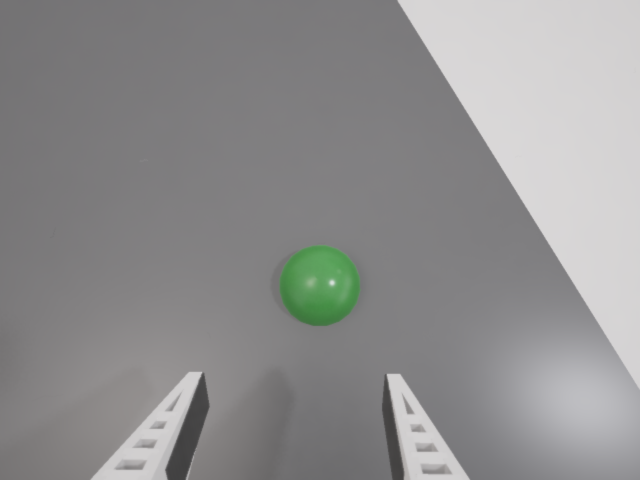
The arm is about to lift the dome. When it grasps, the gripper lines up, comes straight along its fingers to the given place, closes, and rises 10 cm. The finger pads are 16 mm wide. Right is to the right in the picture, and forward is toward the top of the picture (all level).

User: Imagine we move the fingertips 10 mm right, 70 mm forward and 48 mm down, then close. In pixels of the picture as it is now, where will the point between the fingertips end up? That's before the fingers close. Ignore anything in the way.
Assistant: (324, 241)

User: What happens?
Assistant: It slips out of the fingers as they lift.

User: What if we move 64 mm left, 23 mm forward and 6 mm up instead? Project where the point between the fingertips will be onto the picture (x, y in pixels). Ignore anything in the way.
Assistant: (112, 320)

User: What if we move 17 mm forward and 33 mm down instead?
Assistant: (301, 347)

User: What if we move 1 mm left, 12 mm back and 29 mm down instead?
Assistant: (295, 420)
